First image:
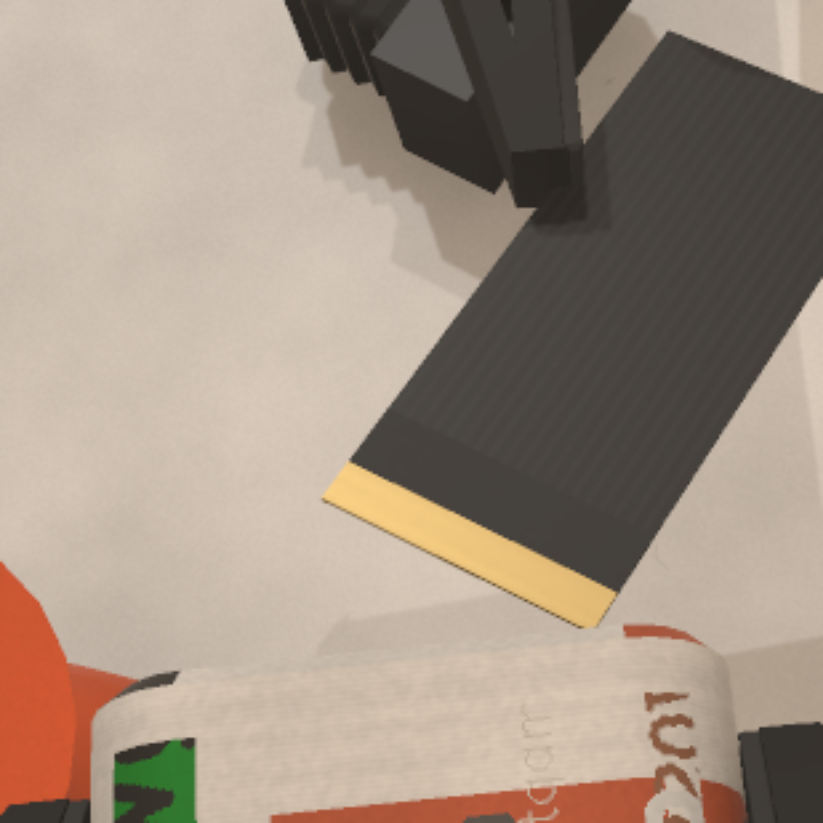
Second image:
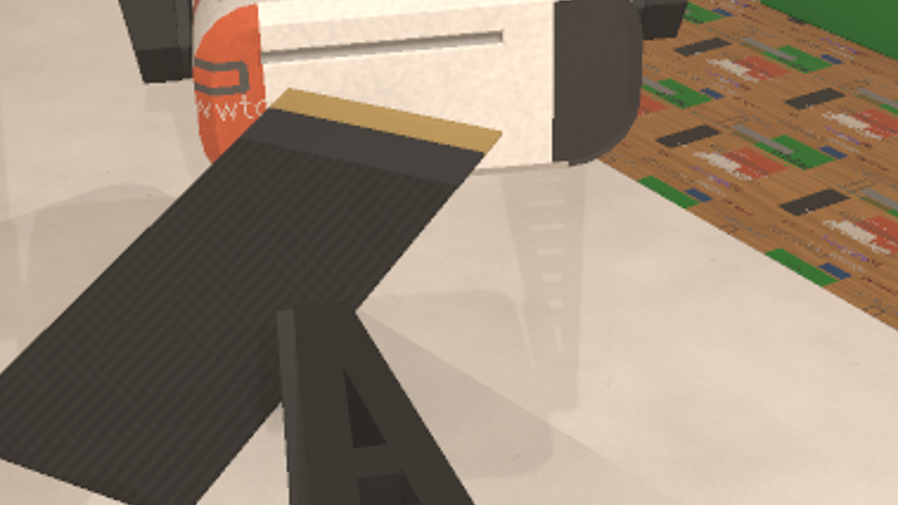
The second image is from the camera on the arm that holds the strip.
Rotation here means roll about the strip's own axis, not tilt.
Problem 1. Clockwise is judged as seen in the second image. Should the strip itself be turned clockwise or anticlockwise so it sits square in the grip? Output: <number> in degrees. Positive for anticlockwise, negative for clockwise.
-1.7
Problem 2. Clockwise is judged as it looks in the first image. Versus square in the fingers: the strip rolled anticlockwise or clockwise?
Clockwise
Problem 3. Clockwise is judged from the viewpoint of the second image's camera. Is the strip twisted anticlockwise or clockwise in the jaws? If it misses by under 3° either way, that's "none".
none
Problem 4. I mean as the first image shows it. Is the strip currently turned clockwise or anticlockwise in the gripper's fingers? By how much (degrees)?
1.7° clockwise
